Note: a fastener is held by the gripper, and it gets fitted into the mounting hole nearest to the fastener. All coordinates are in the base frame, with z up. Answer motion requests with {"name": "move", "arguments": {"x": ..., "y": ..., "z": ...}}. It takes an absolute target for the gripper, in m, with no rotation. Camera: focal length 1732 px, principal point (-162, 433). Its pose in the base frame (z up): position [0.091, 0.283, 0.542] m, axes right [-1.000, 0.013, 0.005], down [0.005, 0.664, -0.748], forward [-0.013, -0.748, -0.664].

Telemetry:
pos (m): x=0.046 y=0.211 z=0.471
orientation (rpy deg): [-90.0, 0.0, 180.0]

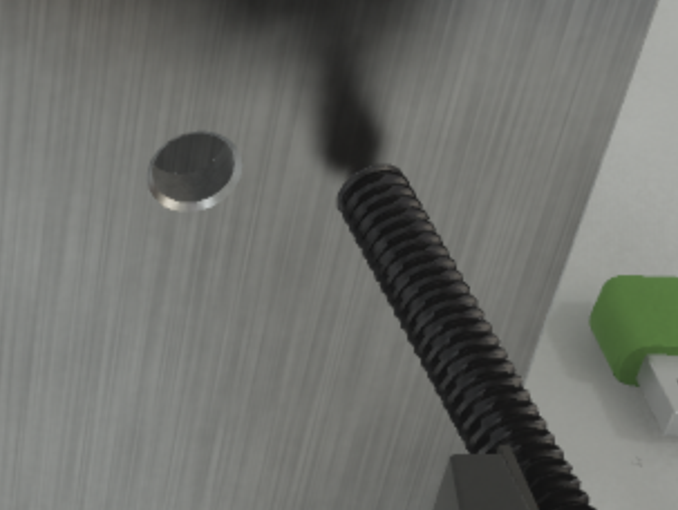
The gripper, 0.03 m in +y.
{"name": "move", "arguments": {"x": 0.046, "y": 0.241, "z": 0.471}}

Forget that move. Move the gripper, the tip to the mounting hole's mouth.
{"name": "move", "arguments": {"x": 0.058, "y": 0.208, "z": 0.471}}
